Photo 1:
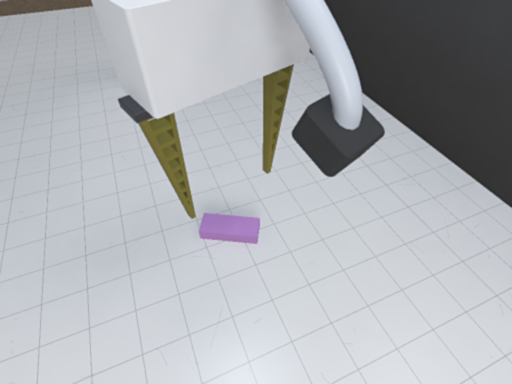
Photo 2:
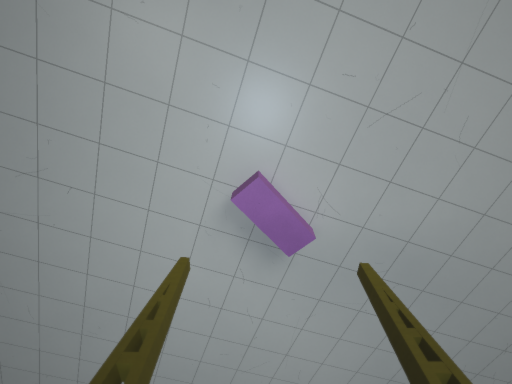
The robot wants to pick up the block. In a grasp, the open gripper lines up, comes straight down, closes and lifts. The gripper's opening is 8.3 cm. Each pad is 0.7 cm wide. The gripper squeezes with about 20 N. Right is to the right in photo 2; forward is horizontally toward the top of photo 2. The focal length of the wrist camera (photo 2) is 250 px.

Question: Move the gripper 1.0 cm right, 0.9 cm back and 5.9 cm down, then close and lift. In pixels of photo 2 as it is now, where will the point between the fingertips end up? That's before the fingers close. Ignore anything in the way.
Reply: (282, 221)

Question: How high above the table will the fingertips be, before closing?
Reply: 0.6 cm

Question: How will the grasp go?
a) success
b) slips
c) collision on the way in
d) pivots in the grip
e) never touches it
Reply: a

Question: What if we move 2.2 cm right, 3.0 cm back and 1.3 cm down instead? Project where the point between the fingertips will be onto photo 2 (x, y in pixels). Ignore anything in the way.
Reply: (307, 291)

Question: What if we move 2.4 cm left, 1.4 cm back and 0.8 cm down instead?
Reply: (229, 276)
